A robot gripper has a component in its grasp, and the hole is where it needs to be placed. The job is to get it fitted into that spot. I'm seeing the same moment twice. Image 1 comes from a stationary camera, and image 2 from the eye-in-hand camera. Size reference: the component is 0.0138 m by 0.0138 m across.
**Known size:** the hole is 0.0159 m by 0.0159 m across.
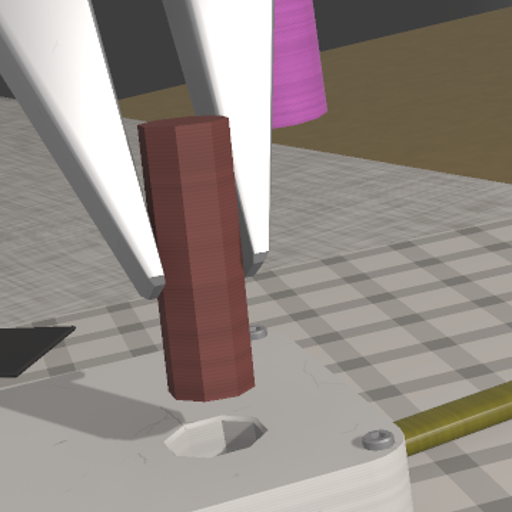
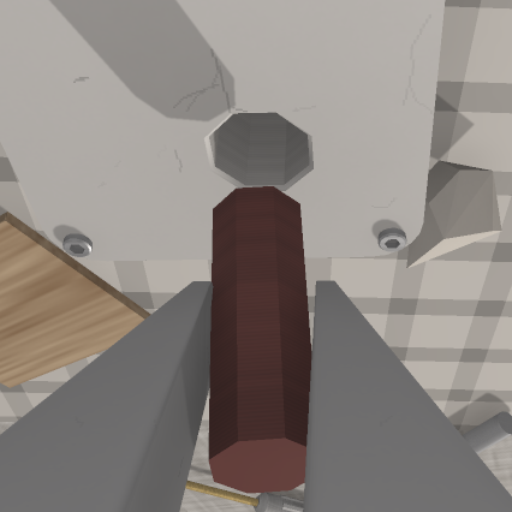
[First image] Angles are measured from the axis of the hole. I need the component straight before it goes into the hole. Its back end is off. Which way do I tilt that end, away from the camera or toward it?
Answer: Toward the camera.
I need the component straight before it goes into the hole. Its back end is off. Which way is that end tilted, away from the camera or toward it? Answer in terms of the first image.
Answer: Away from the camera.
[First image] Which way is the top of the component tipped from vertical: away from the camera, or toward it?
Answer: away
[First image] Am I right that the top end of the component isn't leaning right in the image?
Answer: No
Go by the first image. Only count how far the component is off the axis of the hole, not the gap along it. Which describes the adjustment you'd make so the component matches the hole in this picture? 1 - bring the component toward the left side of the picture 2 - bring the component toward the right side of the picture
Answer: 1
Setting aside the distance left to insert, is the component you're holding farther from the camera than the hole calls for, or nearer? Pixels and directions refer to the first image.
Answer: Nearer
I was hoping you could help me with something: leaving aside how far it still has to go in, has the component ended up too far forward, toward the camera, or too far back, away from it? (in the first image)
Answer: forward
